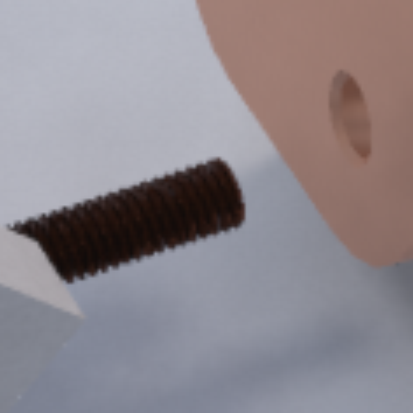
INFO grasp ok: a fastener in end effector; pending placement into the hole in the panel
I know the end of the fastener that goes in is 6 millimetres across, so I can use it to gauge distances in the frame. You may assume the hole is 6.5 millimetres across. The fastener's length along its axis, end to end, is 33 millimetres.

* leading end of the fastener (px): (229, 192)
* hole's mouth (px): (350, 119)
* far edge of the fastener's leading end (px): (218, 194)
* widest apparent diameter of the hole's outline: 82 px
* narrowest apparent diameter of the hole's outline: 31 px
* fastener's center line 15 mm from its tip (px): (56, 249)
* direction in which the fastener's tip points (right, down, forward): [0.87, -0.35, 0.35]
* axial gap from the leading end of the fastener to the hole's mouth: 10.8 mm
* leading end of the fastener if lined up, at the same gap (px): (227, 145)
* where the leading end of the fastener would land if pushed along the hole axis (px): (350, 165)
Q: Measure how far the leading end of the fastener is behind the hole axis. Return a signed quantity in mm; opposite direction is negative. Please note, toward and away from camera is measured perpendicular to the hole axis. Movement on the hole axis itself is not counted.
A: 2.0
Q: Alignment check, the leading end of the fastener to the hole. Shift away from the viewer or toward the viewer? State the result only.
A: toward
